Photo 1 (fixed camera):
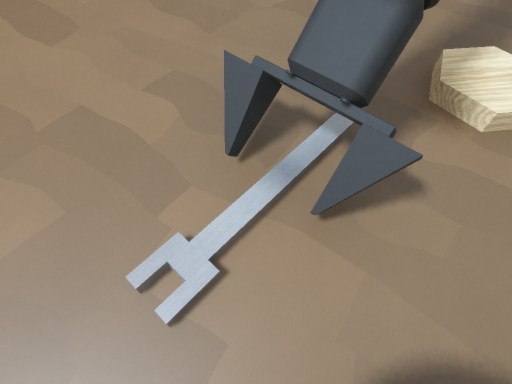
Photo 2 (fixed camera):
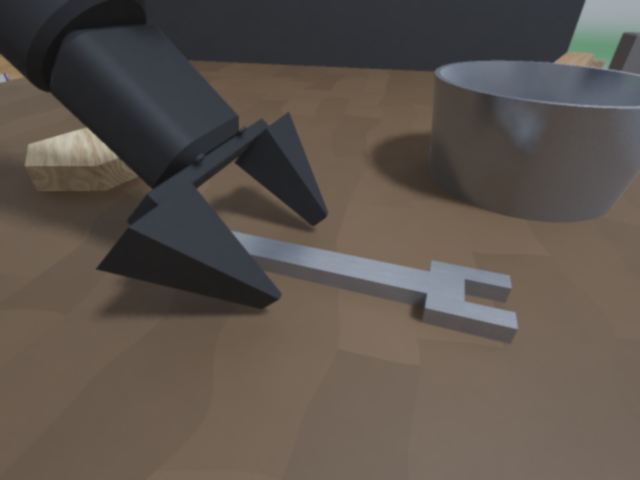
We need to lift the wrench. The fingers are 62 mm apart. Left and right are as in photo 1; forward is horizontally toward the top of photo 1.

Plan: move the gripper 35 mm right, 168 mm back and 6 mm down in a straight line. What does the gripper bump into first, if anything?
The wrench
